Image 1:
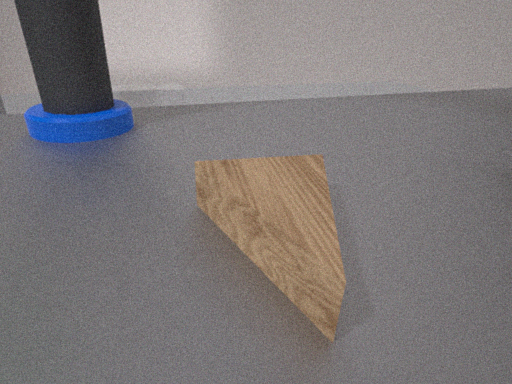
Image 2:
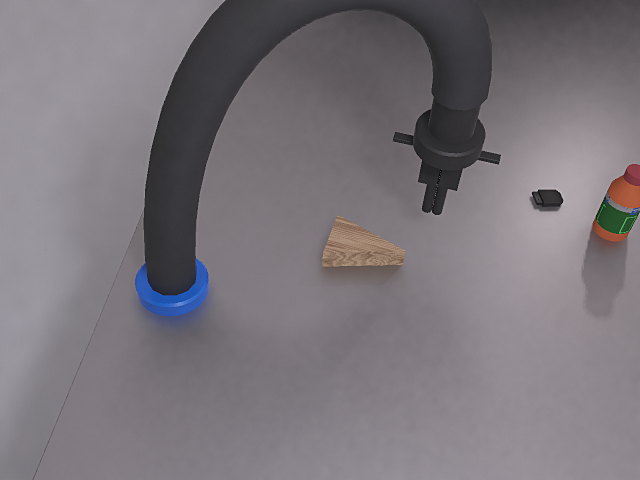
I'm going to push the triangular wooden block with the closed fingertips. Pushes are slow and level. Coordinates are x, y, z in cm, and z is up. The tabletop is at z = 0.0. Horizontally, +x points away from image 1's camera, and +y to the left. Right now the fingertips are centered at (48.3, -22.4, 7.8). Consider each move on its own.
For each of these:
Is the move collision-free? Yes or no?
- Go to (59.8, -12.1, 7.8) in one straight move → Yes
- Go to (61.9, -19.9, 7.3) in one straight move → Yes
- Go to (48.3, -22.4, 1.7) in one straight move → Yes
